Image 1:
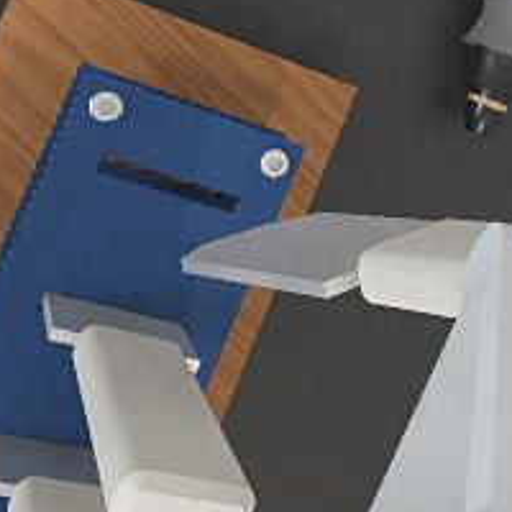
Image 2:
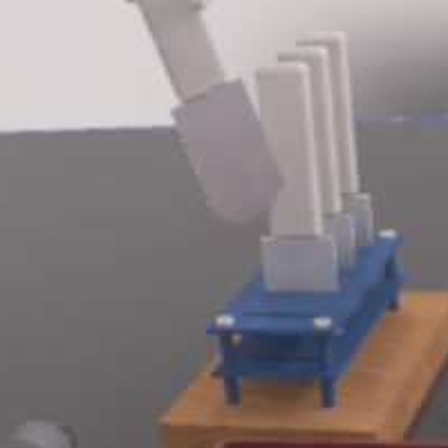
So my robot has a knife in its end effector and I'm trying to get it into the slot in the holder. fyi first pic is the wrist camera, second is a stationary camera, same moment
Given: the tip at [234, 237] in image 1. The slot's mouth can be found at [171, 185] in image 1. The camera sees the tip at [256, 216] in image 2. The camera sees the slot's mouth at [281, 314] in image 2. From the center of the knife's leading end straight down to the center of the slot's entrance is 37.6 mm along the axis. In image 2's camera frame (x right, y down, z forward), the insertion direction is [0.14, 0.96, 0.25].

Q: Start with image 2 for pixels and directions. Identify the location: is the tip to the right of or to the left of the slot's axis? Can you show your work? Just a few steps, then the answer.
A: Tip at [256, 216], slot at [281, 314]
Gap along the axis ≈ 37.6 mm
Pushed straight in, it lands at [266, 314]
Its miss has a component of 15.1 px to the left
Scale that way ≈ 2.76 px/mm
Offset = 15.1 / 2.76 = 5.5 mm
=> Left
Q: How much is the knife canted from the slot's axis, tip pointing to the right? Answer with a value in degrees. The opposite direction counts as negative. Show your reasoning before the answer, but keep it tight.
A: Tip at [256, 216]
50 mm back along its center line: [206, 97]
If it were straight, that would be at [243, 81]
The difference has a component of 37.8 px to the left
At about 2.85 px/mm, that's 37.8 / 2.85 = 13.3 mm
Its tail end leans asin(13.3 / 50) = 15° that way, so its tip points to the right
=> 15
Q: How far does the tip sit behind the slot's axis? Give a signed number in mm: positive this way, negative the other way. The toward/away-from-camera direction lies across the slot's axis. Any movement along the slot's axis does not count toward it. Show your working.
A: Image 2: tip at [256, 216], slot at [281, 314]
Image 1: tip at [234, 237], slot at [171, 185]
Let g be the gap along the axis, d the offset away from image 2's camera, and s the offset to the right in image 2
s ≈ -5.5 mm
In image 2 it looks 36.3 mm out along the axis: 0.95 g + 0.32 d = 36.3
In image 1 it looks 14.2 mm out along the axis: 0.25 g + 0.75 d - 0.62 s = 14.2
Solving: g = 37.6 mm, d = 1.9 mm
=> 1.9
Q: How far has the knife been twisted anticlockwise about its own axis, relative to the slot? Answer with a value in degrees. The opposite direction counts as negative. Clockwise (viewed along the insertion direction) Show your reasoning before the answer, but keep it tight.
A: Across its tip, its midline runs from [241, 223] to [272, 208]
Matched to the slot, that would run from [240, 219] to [272, 212]
So it's rolled about 31° anticlockwise
=> 31
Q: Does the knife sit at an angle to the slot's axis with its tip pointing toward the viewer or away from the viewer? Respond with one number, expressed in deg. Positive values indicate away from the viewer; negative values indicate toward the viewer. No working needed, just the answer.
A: 10
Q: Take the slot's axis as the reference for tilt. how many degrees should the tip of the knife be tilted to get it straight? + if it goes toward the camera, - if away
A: +10°
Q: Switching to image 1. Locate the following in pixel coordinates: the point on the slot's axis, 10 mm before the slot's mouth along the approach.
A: [179, 195]
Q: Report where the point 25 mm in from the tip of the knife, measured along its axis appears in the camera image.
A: [308, 246]
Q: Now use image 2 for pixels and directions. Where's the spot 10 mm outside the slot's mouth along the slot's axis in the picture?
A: [278, 288]
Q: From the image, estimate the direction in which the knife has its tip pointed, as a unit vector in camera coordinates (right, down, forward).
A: [0.41, 0.84, 0.35]
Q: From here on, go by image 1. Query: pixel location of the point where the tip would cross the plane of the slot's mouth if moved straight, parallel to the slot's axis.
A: [197, 195]
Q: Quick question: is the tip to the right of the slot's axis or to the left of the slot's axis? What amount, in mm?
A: Right, 5.2 mm
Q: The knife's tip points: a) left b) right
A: a
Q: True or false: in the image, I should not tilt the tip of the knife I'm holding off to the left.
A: True
